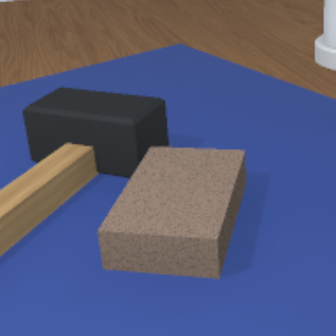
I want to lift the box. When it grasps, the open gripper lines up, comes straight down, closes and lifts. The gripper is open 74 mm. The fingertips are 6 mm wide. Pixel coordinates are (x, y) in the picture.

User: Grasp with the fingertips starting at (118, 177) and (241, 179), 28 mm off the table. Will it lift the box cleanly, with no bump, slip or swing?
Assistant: No.
